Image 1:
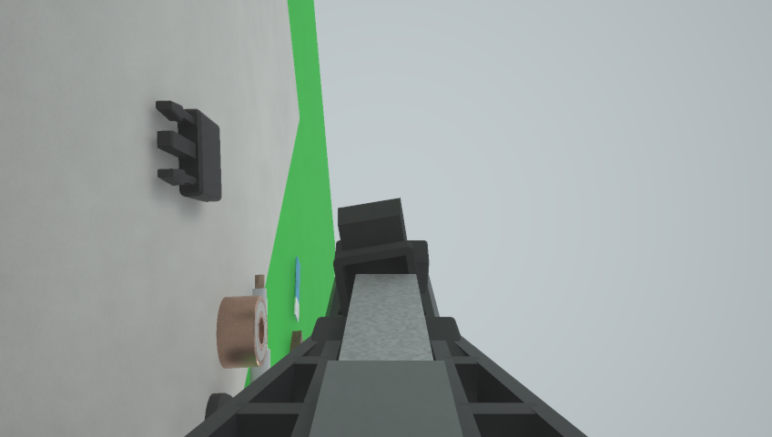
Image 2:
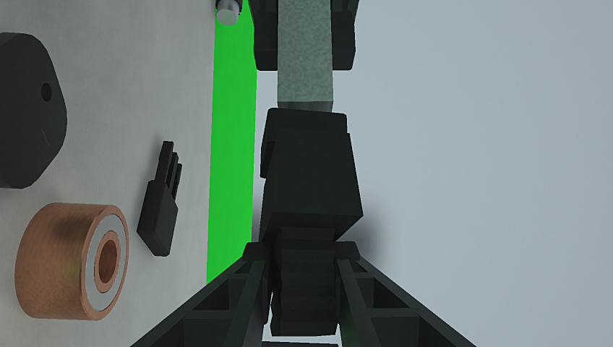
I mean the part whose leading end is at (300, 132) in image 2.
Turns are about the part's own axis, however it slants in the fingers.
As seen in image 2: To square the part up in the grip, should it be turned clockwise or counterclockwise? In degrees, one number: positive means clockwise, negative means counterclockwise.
-9
